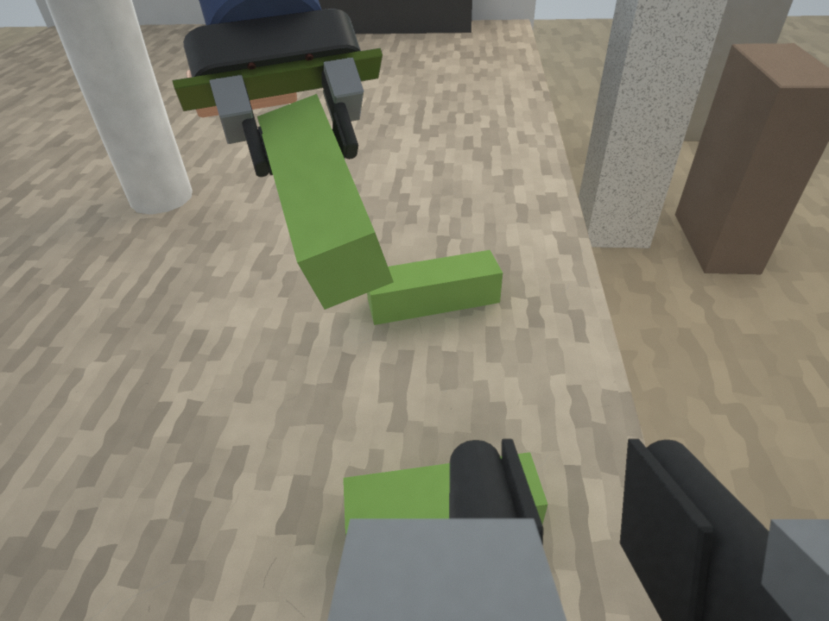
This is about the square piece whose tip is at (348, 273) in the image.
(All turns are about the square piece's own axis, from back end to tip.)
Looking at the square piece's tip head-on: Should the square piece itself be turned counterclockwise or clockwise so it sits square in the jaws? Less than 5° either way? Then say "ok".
Clockwise
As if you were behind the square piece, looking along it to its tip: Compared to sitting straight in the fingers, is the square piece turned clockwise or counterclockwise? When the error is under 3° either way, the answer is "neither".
Clockwise
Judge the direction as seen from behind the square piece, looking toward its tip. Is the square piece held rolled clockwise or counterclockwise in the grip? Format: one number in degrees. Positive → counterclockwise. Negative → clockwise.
-13
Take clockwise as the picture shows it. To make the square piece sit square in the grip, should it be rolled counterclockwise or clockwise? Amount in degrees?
13° clockwise
